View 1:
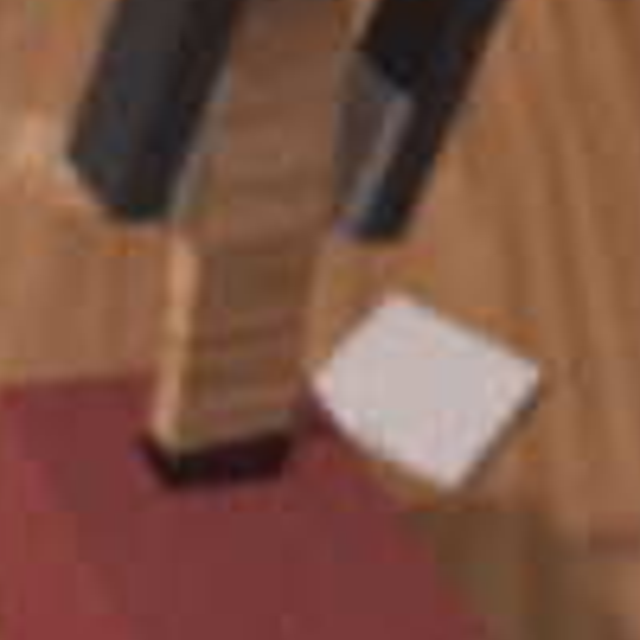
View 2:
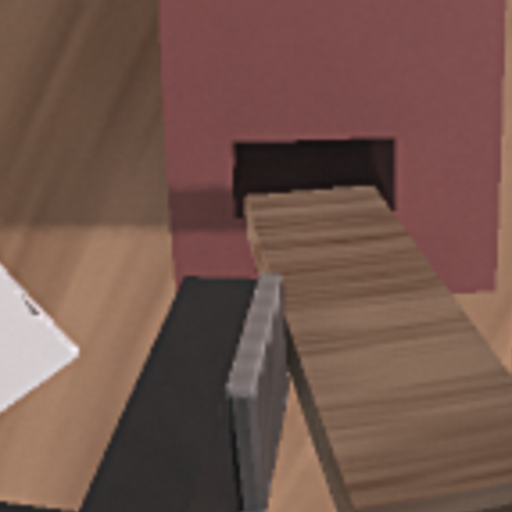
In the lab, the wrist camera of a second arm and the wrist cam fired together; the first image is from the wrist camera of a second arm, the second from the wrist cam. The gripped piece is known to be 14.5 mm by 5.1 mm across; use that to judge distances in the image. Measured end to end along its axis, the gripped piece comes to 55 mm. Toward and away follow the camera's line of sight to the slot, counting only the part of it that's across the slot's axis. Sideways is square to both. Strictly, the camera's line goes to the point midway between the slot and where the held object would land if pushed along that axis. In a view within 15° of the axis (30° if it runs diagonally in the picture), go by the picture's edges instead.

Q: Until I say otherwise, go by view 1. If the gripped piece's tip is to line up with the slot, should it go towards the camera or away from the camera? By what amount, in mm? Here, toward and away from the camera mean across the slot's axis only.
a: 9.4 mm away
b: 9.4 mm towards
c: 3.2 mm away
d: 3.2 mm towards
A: d

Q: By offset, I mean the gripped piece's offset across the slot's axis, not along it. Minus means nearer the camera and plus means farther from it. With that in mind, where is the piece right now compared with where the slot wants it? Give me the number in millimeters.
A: +3.2 mm

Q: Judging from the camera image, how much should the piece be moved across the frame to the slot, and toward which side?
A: 1.3 mm toward the right

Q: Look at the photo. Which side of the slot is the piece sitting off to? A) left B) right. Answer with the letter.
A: A

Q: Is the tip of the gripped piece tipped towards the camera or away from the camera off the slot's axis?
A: Away

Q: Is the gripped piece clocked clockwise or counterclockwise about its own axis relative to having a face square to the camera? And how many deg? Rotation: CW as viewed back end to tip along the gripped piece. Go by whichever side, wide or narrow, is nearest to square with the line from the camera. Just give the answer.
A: Counterclockwise, 31°

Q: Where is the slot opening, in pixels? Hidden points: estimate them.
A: (225, 457)

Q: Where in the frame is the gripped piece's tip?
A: (220, 431)

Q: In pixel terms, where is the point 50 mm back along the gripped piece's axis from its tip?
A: (274, 36)

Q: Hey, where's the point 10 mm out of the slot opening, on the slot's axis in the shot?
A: (245, 386)

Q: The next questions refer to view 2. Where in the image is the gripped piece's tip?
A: (308, 208)

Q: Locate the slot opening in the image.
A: (314, 178)

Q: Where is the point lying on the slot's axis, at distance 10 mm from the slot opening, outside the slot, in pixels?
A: (322, 209)

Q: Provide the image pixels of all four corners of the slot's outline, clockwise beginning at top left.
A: (231, 142), (395, 136), (395, 211), (234, 218)

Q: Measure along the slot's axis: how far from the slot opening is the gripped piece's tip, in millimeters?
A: 0.8 mm

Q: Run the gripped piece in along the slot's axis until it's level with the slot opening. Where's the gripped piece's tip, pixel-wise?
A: (308, 206)

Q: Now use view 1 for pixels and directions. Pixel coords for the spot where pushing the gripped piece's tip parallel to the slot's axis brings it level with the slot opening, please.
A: (218, 437)
